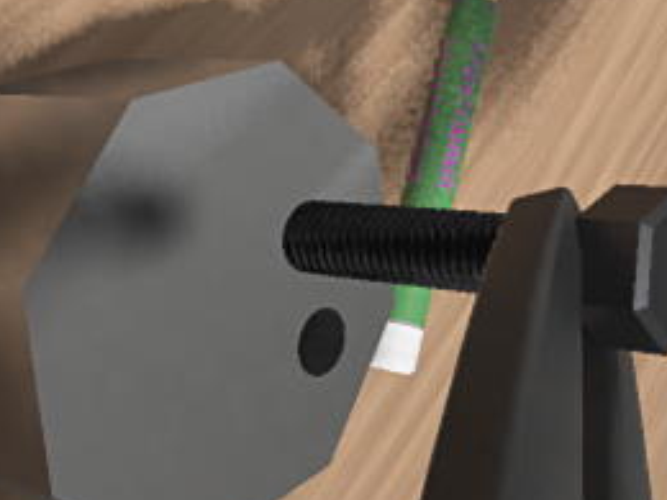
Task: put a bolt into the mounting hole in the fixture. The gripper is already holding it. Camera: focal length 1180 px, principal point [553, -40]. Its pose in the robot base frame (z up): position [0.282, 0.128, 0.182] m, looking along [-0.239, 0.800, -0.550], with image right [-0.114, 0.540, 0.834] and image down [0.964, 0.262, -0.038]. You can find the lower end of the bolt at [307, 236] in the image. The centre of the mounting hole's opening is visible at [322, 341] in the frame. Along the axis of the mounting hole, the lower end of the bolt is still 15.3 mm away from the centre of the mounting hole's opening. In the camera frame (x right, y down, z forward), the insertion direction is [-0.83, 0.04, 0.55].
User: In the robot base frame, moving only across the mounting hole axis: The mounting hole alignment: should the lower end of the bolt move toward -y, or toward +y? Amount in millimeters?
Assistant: 22.5 mm +y
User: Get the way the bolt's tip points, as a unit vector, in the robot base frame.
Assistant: [0.02, 0.03, -1.00]
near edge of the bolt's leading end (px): [281, 230]
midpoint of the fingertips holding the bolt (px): [569, 246]
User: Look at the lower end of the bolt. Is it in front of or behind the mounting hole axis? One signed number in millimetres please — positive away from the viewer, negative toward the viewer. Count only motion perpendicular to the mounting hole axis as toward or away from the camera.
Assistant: -23.6
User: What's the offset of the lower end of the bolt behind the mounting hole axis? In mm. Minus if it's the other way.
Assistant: -23.6
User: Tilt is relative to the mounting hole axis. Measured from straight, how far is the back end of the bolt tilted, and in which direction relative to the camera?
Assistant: 1.8°, toward the camera
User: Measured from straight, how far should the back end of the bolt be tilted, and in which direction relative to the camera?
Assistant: 1.8°, away from the camera
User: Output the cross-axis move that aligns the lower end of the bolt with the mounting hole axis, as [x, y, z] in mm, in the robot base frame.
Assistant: [15.9, 22.5, 0.0]
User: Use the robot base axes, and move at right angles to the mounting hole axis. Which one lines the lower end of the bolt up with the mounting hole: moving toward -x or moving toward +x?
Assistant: +x
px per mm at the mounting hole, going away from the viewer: 4.4
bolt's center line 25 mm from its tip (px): [448, 249]
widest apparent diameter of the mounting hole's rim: 71 px
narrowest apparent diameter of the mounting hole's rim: 45 px
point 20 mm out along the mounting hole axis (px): [421, 361]
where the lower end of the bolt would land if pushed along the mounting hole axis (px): [230, 226]
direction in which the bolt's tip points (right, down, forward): [-0.82, 0.07, 0.57]
